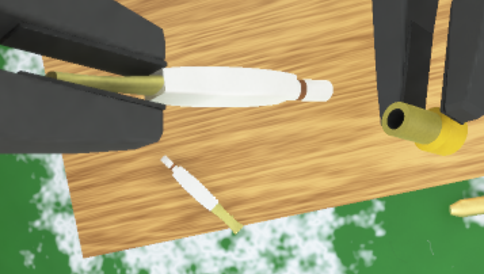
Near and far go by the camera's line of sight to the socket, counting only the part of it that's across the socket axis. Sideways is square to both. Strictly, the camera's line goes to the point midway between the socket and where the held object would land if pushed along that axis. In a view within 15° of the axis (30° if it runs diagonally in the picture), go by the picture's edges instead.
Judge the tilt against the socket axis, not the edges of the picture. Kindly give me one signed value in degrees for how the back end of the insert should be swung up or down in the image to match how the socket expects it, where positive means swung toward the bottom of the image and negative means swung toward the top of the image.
-10°
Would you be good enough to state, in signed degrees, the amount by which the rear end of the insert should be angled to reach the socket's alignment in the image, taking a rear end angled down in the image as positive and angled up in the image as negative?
-10°
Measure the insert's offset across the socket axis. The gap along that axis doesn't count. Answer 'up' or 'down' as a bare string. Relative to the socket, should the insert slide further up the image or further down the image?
down
